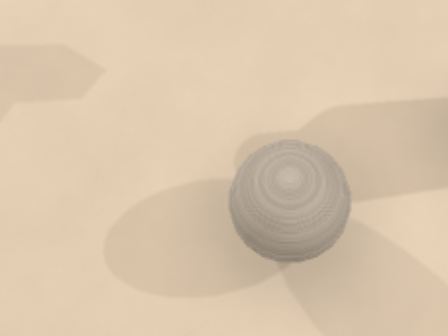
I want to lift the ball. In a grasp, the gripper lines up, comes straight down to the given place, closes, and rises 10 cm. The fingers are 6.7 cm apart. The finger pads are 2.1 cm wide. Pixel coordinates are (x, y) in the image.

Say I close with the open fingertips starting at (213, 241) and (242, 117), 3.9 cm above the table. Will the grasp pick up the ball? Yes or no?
No
